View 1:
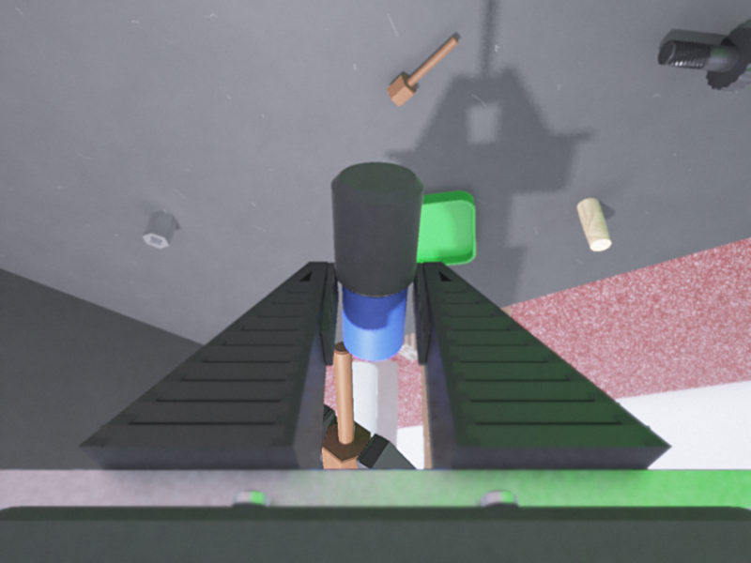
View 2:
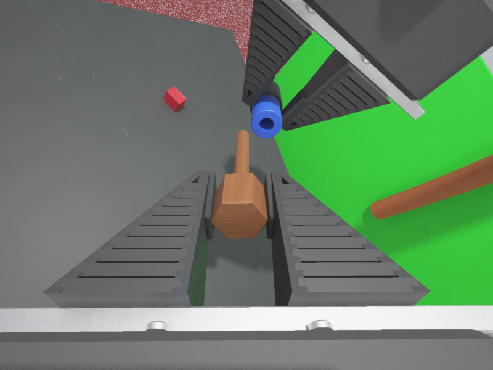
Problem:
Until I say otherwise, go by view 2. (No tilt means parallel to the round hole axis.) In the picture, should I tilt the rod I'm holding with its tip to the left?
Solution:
No

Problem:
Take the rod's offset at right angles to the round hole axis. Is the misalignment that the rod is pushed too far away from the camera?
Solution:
Yes

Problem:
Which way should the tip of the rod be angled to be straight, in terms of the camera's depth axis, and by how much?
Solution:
Toward the camera, 2°

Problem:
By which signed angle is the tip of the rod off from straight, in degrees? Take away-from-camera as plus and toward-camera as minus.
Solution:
+2°

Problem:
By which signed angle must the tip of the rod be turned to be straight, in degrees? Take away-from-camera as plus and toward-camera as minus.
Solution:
-2°

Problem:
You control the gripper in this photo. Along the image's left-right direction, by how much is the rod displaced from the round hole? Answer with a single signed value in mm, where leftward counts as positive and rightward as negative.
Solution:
+11.9 mm

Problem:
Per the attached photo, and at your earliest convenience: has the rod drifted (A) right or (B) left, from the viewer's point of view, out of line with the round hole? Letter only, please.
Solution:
B

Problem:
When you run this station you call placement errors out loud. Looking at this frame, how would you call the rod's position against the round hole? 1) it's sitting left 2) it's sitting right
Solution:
1
